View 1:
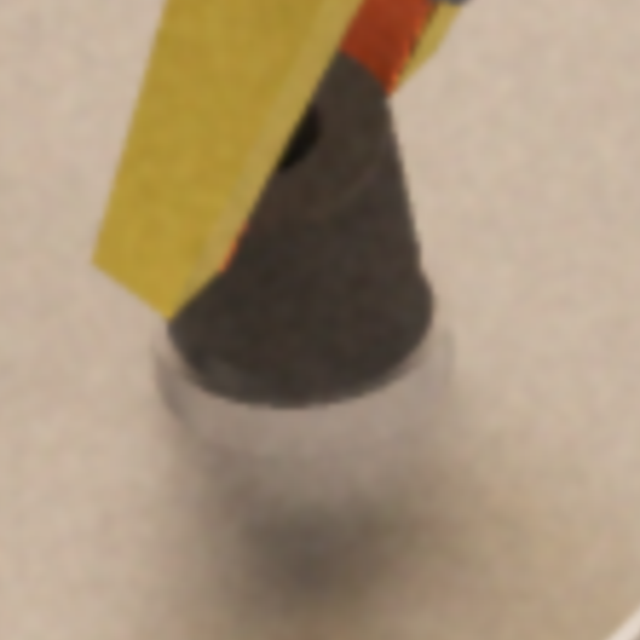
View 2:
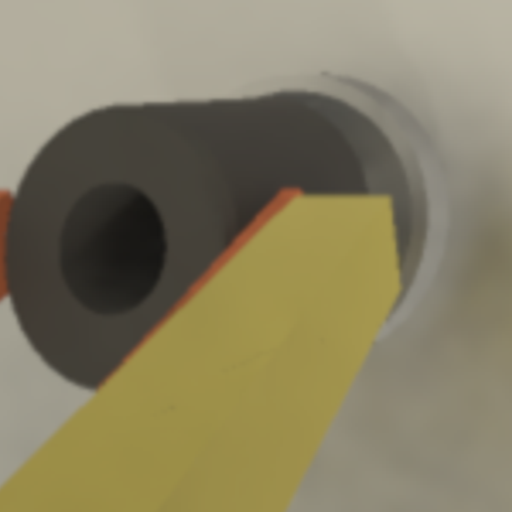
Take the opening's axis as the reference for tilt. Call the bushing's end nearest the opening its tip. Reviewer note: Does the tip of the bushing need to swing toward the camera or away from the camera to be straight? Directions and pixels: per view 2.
The tip needs to swing 12° away from the camera.

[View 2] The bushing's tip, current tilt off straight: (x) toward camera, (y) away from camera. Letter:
x

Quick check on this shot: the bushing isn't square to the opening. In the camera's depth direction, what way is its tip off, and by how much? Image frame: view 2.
Toward the camera, 12°
